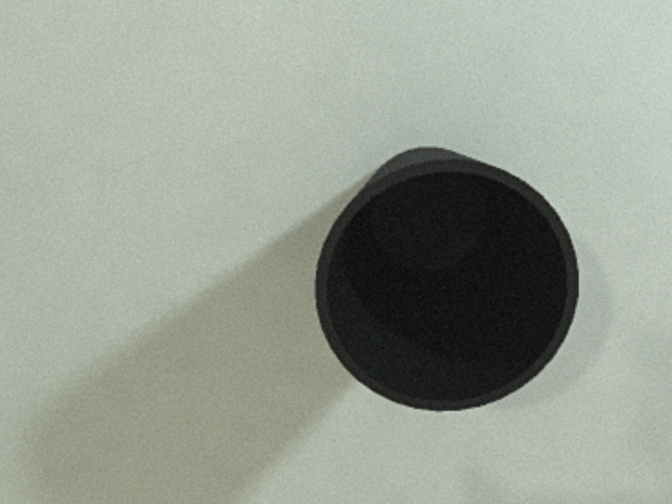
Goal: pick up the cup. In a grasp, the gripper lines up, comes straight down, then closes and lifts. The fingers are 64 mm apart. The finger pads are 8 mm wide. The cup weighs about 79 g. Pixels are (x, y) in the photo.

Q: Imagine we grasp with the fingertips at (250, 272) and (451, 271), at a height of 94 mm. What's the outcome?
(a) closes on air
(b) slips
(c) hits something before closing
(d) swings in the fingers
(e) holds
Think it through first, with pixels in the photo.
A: Way in: clear.
The fingers overlap it by 17 mm from their tips.
Width at the pads: 4 mm
Once gripped, the pads press on it head-on.
Weight: about 79 g
Center of mass: (434, 244), 37 mm horizontally from the middle of where it's gripped
The pads can hold that.
Answer: e
